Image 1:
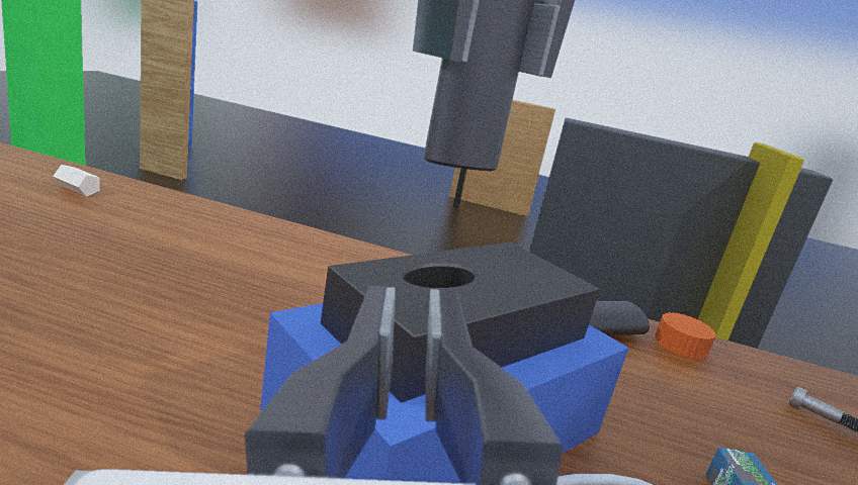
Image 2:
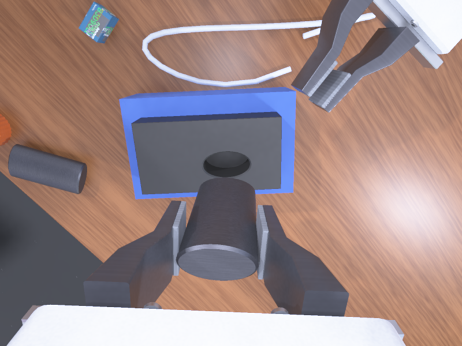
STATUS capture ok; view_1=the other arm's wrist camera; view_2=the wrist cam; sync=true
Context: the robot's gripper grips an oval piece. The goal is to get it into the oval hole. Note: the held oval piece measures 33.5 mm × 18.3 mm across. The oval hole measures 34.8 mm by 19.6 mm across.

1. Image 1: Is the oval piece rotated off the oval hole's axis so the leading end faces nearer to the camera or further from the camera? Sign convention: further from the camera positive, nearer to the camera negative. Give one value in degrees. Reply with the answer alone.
-5
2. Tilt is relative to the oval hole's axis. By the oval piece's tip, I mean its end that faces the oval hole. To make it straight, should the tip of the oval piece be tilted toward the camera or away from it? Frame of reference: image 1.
The tip should be tilted 5° away from the camera.
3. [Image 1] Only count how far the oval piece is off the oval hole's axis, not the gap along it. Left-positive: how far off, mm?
1.2 mm
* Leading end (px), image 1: [460, 165]
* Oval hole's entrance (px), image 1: [440, 274]
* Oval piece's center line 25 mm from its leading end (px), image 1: [474, 98]
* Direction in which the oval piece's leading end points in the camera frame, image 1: [-0.19, 0.95, 0.24]
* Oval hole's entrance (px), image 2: [226, 165]
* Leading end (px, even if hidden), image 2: [227, 190]
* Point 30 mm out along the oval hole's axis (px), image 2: [226, 179]
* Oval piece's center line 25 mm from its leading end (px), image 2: [224, 212]
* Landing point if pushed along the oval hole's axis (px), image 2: [227, 166]
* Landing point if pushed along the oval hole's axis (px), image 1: [437, 274]
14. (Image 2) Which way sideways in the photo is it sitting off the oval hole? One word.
right
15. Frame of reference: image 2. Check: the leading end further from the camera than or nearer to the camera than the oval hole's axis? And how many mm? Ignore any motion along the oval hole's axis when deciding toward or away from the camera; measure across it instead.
0.8 mm further
